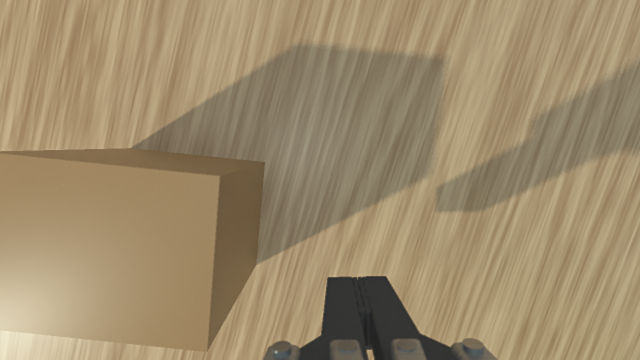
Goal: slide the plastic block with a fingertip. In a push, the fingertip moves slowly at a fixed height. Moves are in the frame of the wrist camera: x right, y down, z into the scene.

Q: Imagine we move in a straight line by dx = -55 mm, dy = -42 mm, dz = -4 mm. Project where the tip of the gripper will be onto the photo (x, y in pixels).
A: (205, 180)

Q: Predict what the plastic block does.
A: It slides, and turns counterclockwise by about 25° (seen from above).

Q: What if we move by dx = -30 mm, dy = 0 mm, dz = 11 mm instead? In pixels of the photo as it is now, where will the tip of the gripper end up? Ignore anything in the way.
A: (279, 283)

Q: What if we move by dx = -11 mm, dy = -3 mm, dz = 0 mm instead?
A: (327, 284)
